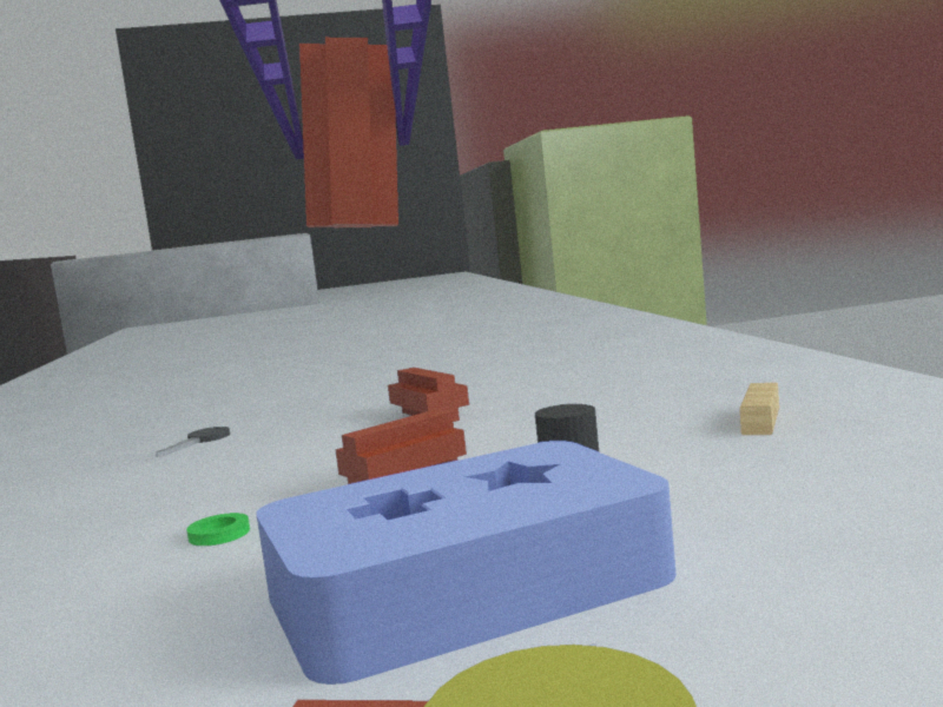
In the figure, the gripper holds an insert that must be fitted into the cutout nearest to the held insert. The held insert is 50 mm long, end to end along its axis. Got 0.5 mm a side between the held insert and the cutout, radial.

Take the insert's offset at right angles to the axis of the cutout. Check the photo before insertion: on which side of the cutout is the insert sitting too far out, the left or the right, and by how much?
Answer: The left, 1.6 mm
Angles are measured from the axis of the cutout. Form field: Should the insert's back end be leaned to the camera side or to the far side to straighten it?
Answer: The back end should be leaned 2° to the camera side.
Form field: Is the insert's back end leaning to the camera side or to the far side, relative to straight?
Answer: The back end leans 2° to the far side.
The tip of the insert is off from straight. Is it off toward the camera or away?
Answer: toward
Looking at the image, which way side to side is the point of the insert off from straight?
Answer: Left
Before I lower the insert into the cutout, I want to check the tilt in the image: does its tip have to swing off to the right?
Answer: Yes
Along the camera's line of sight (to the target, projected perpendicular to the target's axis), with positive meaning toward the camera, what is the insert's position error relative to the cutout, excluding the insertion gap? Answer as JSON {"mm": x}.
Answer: {"mm": -6.6}
